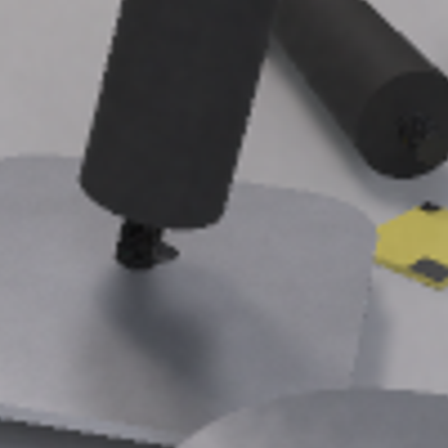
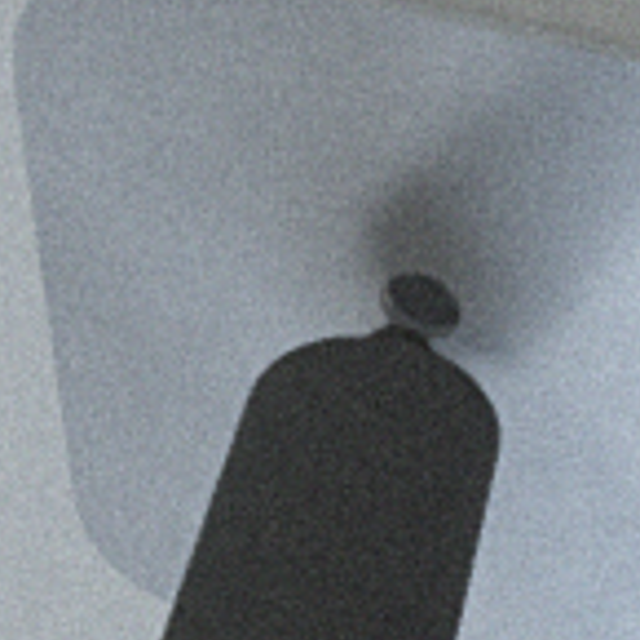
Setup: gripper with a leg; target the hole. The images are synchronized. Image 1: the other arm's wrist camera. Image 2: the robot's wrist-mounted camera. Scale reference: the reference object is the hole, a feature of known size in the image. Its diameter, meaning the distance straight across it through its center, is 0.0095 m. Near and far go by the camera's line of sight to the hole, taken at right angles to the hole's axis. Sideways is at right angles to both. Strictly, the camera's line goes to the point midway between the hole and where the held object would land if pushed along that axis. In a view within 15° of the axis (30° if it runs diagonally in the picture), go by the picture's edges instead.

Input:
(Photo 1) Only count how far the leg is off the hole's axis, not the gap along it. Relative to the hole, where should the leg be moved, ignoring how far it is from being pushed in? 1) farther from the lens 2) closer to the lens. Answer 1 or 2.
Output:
1
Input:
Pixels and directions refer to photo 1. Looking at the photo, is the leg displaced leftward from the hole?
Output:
Yes
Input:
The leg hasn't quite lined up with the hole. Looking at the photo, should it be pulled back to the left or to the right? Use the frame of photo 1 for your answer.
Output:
It should be pulled back to the right.
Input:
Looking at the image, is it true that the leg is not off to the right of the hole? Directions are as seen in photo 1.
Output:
Yes
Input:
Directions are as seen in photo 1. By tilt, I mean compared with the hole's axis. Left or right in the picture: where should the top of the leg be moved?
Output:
Left
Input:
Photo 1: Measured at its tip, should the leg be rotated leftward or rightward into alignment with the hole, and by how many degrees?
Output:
Rightward, 9°
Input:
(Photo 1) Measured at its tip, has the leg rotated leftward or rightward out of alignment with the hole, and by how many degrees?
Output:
Leftward, 9°
